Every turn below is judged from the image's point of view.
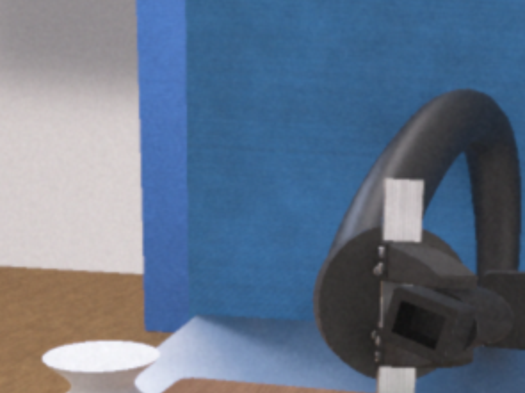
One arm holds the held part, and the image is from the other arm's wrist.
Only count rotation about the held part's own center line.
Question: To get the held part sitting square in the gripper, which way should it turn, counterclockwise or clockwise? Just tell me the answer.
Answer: counterclockwise
